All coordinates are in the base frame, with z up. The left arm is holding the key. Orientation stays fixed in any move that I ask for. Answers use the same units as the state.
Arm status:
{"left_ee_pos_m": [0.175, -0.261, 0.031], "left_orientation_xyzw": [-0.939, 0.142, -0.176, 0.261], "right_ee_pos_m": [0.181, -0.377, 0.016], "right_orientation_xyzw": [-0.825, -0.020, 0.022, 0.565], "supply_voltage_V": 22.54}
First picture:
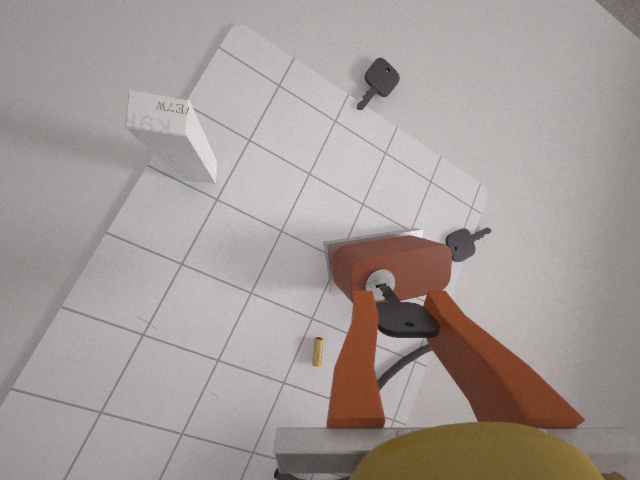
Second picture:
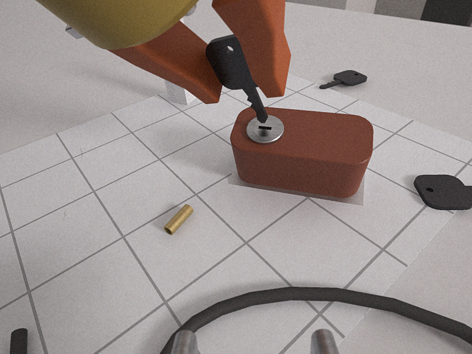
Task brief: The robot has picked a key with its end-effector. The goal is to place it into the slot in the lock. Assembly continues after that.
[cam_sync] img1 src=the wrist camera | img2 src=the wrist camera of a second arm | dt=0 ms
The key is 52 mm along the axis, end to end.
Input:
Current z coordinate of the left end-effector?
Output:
0.031 m
